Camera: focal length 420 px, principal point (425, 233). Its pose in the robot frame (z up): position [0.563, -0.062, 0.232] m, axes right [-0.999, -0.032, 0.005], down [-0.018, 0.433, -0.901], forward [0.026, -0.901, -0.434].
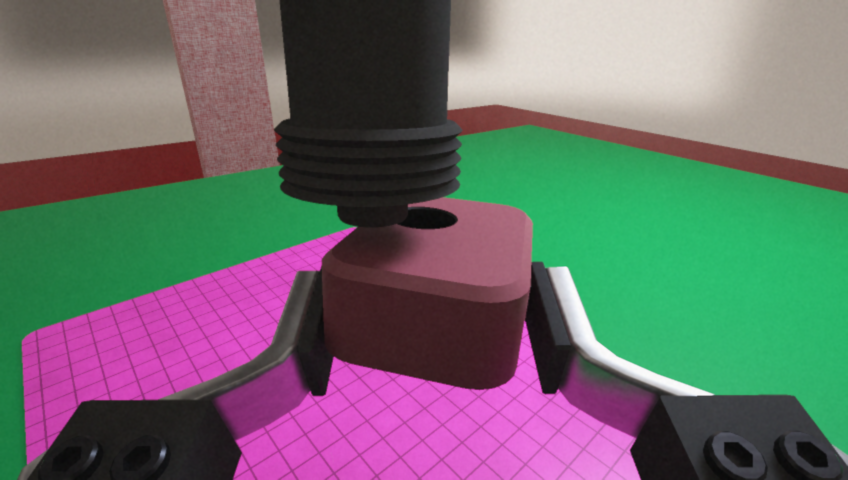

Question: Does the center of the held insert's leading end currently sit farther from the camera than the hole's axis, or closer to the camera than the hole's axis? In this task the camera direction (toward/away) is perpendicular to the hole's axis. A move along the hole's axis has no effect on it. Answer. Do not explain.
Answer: closer
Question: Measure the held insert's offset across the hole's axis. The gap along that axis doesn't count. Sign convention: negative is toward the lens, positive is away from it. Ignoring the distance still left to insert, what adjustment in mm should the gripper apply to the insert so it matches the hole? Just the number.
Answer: 8.1
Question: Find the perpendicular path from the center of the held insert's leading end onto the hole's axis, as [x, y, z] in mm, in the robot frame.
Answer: [-8.4, -8.7, -1.1]
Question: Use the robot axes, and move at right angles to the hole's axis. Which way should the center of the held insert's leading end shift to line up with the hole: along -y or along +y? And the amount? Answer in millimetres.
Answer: -y, 8.7 mm
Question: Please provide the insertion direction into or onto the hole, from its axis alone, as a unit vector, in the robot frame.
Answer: [0.05, 0.08, -1.00]
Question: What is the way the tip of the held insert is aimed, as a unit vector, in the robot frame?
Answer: [0.01, 0.09, -1.00]
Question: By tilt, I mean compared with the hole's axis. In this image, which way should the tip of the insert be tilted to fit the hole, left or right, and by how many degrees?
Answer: Left, 2 degrees
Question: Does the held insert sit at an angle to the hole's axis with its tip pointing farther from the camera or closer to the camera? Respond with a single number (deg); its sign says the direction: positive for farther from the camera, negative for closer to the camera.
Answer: -1
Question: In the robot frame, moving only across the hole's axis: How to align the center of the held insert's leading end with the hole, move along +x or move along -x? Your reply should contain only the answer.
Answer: -x
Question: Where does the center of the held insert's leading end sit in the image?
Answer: (373, 216)
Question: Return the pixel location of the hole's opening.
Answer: (423, 217)
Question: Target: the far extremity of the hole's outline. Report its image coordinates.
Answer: (421, 207)
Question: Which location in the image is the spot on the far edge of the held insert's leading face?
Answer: (375, 206)
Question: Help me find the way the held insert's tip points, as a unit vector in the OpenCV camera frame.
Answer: [-0.02, 0.94, 0.35]
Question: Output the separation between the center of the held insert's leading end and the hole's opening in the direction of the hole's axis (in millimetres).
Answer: 2.5 mm
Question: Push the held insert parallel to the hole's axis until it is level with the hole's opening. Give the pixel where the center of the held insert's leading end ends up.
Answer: (373, 230)
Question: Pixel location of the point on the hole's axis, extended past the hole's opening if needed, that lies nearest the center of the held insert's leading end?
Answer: (423, 204)
